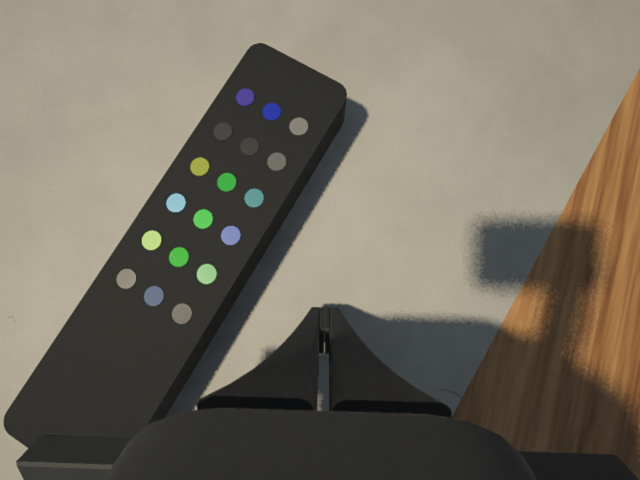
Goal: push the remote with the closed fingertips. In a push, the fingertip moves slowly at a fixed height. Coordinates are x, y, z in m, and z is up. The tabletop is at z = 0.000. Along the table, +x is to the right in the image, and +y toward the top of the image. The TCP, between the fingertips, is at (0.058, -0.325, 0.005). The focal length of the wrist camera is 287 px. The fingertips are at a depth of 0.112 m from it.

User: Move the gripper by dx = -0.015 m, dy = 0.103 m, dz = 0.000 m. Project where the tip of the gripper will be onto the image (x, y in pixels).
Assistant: (290, 75)

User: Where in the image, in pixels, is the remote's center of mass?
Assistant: (196, 249)

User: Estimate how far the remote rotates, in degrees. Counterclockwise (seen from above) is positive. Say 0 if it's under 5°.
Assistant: 18
